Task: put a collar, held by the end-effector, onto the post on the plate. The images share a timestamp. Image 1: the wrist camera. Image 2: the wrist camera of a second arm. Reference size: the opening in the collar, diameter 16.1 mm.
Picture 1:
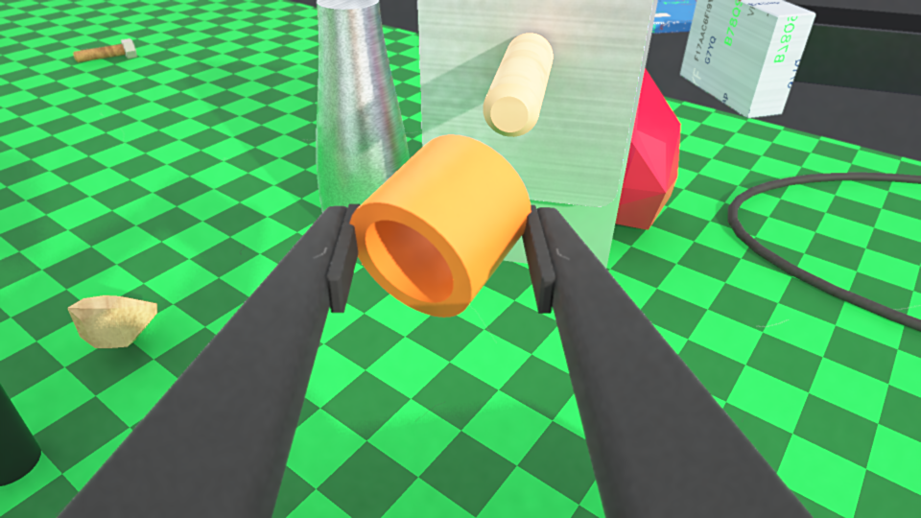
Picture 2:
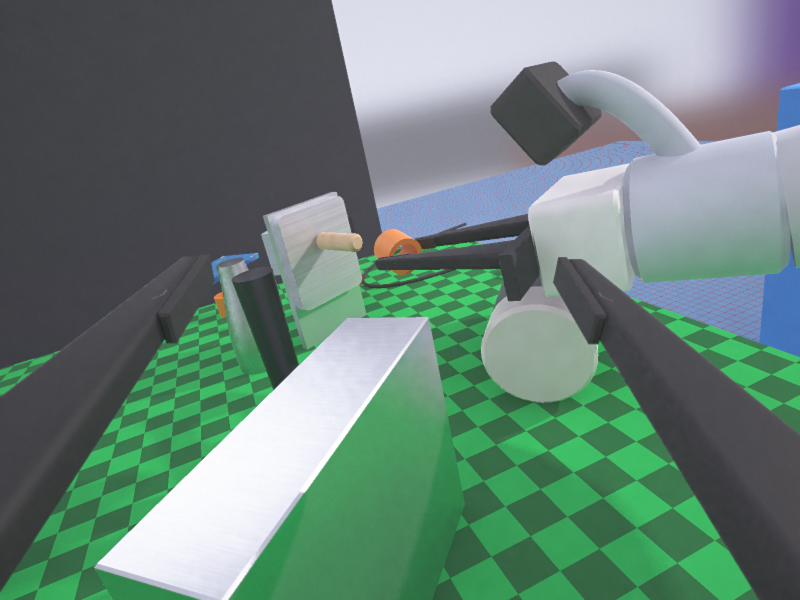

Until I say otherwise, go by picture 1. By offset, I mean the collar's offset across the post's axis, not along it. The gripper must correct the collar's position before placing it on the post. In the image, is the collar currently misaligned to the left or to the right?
To the left
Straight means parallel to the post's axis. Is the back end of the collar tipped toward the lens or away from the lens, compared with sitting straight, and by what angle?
Away from the lens, 14°
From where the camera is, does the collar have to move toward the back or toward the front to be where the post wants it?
front
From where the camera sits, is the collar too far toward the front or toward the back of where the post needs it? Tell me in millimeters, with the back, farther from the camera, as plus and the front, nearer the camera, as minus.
+0.8 mm
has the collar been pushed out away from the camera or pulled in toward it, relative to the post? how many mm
pushed out away from the camera, 0.8 mm
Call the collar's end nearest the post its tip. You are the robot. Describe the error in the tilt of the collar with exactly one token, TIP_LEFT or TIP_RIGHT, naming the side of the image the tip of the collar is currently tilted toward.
TIP_RIGHT
